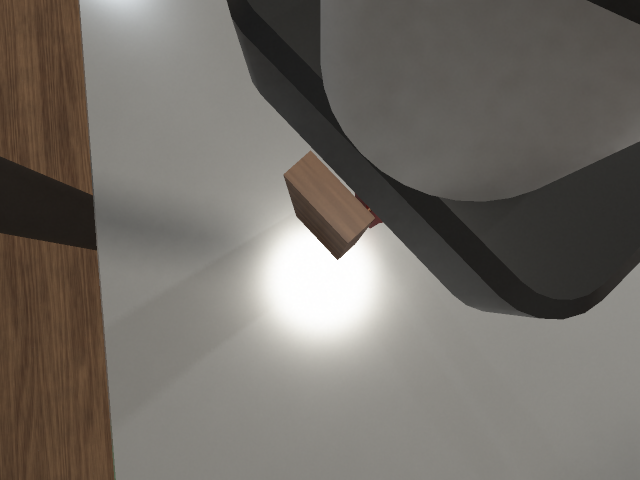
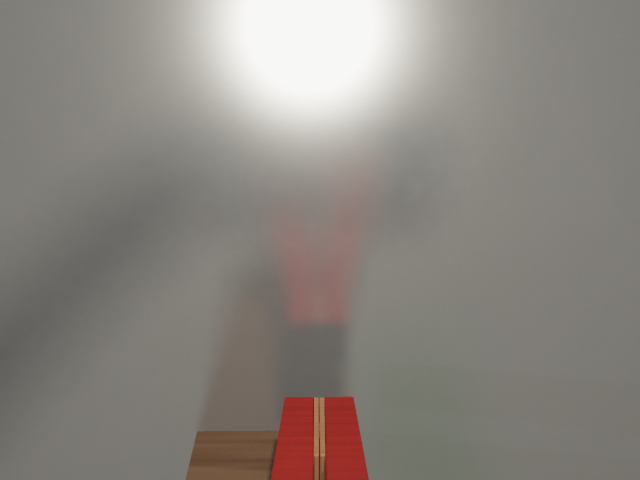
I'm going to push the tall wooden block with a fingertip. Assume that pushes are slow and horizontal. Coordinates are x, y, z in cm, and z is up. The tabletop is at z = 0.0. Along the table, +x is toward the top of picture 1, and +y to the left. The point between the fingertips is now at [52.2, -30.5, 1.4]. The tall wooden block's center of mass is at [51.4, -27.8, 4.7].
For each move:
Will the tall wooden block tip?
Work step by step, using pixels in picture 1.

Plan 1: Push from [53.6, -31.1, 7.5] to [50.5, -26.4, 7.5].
Center of mass: [326, 216]
Path: [397, 161] to [298, 223]
The push is 7.5 cm up, and the edge of the base is 0.9 cm past the center of mass.
Tipping takes table friction over about 0.1, and most tables have more.
Answer: Yes
